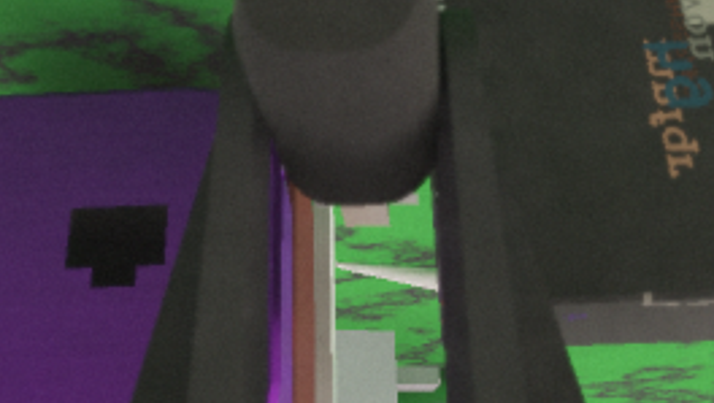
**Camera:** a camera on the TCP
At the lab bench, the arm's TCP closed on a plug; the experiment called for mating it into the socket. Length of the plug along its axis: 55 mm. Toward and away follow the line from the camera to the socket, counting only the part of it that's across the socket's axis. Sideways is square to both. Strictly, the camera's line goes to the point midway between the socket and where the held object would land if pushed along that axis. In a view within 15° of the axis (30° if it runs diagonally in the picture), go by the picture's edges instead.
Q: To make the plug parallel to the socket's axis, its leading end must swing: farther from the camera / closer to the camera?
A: closer
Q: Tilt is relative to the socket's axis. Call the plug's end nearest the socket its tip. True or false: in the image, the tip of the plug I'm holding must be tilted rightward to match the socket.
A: False
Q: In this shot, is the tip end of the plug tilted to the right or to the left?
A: It's tilted to the right.
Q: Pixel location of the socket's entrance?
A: (117, 236)
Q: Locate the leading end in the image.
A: (366, 175)
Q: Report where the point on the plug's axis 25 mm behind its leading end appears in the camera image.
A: (353, 103)
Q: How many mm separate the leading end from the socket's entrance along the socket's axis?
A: 10.4 mm
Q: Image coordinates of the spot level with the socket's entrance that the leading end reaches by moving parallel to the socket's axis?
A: (369, 204)
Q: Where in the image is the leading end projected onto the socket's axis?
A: (100, 209)
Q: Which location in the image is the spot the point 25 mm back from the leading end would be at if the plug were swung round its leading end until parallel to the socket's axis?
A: (360, 90)
